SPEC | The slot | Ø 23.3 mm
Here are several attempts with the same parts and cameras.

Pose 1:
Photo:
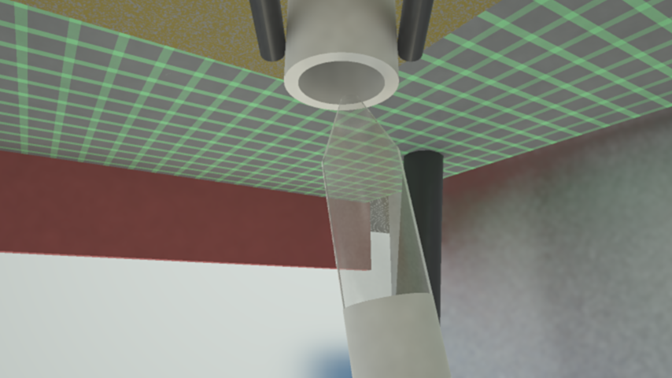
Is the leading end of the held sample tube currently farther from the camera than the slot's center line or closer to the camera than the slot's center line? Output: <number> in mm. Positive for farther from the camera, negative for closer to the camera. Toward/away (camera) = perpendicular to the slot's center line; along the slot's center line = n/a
5.1
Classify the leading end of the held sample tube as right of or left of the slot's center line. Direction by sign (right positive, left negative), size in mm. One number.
2.2
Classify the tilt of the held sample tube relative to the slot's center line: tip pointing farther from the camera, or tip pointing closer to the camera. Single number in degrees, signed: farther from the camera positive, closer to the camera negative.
5
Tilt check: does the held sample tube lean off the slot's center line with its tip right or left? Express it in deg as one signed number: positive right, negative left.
-9

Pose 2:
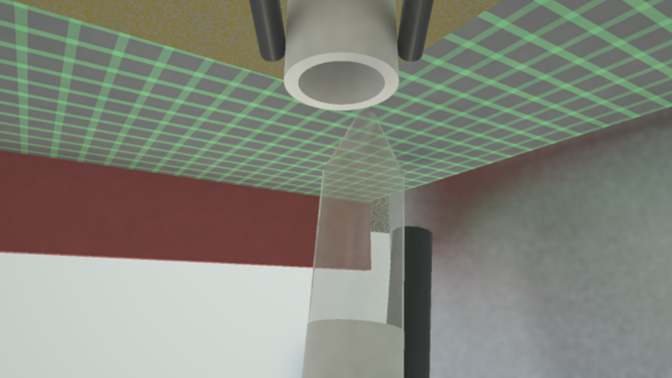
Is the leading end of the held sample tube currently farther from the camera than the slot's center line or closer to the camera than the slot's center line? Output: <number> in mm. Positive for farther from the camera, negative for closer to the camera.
4.4
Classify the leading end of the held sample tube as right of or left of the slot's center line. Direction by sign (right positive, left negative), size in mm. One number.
6.6
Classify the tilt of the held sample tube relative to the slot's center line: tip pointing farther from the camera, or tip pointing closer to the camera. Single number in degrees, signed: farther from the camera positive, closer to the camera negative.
10
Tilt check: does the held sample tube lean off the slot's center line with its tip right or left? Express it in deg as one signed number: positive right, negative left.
4

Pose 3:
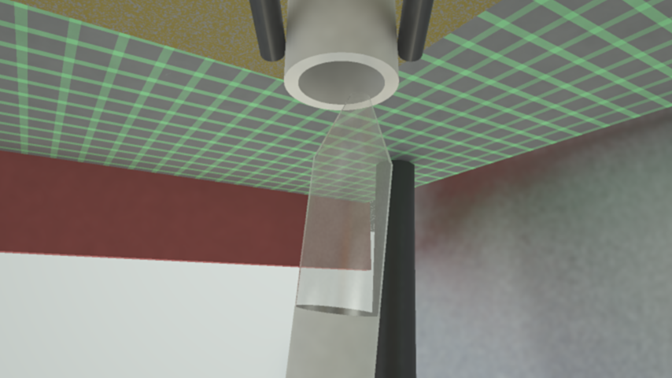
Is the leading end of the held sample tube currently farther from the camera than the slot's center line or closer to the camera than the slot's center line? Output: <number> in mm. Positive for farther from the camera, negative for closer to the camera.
1.0
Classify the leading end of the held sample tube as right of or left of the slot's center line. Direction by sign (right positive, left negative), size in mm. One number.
4.9
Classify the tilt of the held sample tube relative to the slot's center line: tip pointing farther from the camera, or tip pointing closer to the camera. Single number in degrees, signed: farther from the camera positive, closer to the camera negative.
-6
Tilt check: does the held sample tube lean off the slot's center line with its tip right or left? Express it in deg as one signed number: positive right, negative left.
6

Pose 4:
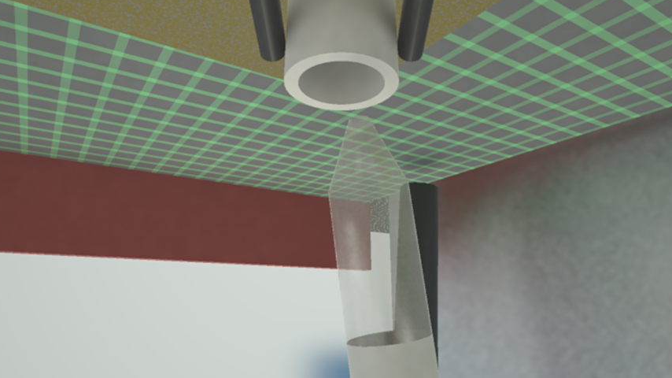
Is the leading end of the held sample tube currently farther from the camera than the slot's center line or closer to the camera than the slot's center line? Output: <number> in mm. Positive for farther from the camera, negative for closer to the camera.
1.8
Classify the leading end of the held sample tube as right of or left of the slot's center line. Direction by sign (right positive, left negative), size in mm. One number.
4.5
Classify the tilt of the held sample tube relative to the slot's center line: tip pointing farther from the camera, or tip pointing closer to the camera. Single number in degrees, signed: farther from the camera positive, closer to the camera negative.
-7
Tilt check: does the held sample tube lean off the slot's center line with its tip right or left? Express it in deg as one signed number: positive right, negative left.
-7

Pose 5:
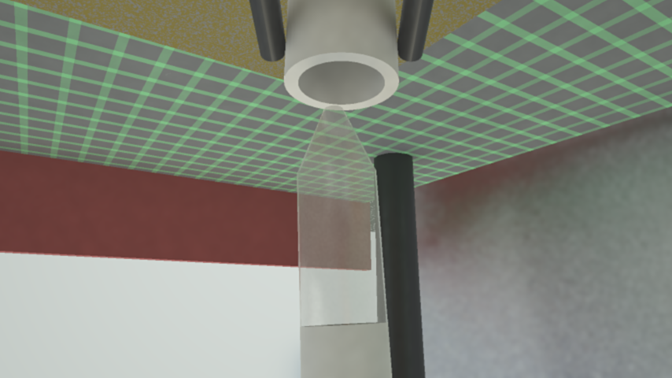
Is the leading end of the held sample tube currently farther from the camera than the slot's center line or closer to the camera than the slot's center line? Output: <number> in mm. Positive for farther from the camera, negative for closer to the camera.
3.7
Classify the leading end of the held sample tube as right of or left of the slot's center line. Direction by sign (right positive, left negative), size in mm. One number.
-2.2
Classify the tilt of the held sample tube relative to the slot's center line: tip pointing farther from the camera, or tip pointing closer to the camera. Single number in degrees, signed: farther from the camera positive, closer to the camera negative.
-1
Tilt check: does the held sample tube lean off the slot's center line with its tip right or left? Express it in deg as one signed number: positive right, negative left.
-3

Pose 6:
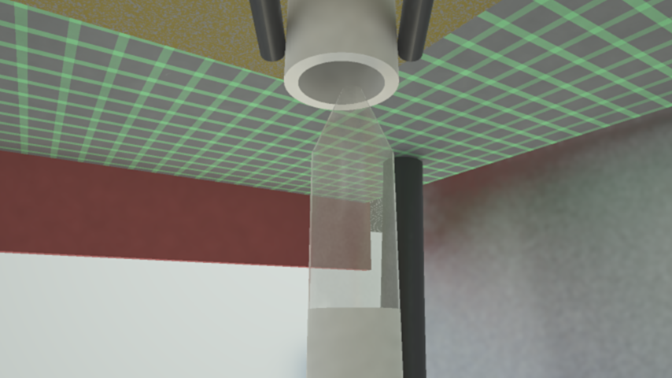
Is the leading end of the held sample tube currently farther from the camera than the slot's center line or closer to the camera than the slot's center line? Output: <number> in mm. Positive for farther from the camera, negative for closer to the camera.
-1.2
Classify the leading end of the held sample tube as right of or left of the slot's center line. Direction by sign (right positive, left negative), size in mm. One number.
2.8
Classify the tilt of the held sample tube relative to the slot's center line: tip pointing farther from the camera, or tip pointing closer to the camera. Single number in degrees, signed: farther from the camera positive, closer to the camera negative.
0
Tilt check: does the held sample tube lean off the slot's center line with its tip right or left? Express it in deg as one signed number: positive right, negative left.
0

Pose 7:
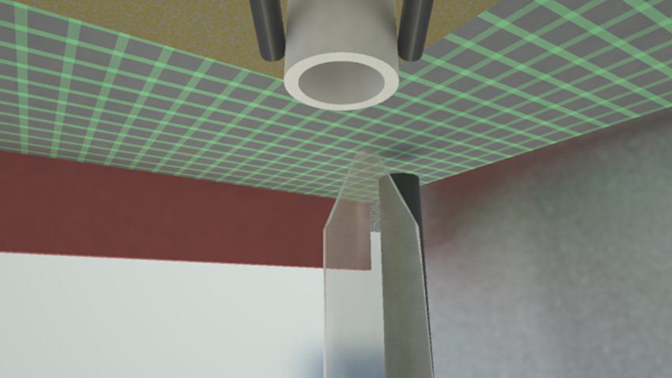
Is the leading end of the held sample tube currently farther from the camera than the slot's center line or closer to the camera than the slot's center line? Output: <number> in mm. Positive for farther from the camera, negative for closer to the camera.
-8.3
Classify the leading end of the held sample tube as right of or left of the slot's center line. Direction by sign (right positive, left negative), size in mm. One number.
6.2
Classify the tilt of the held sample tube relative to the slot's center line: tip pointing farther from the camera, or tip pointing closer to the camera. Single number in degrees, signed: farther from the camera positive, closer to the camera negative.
6
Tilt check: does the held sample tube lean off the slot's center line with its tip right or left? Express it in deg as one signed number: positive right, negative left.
-1

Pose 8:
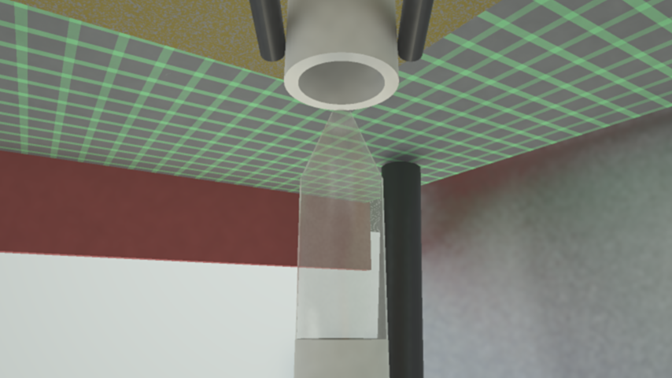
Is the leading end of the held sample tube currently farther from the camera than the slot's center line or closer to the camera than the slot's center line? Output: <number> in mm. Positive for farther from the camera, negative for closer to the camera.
0.0
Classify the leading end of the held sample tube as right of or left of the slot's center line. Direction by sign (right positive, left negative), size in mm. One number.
0.0
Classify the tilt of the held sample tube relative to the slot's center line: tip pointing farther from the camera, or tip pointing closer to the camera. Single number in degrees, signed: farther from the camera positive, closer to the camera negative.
0
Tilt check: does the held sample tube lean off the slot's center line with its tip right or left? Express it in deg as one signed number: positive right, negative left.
0
